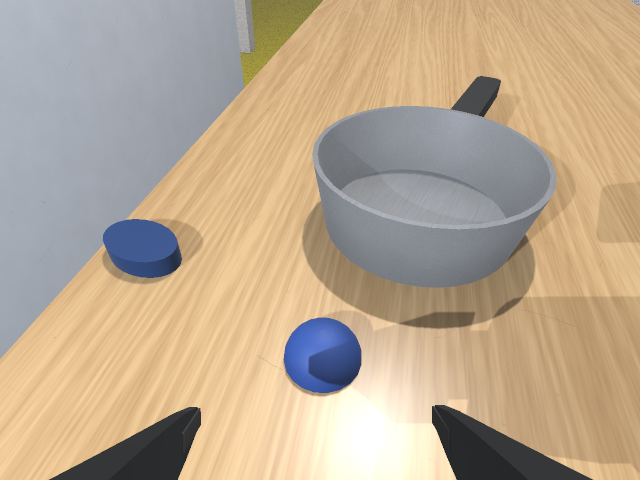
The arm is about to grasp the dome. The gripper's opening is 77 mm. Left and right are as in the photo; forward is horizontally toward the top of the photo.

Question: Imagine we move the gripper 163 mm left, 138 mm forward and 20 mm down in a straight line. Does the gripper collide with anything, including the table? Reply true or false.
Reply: false
